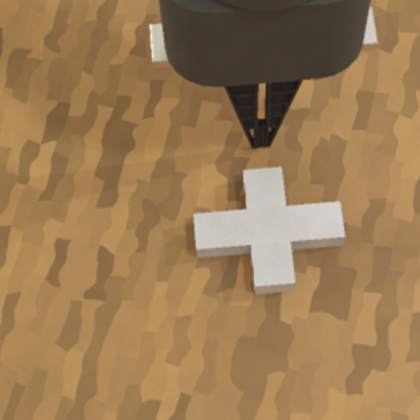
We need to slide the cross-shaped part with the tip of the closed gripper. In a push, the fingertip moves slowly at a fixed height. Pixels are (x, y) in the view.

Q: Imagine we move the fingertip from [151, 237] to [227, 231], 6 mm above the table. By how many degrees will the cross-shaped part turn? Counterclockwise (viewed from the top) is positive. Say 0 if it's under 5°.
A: 0
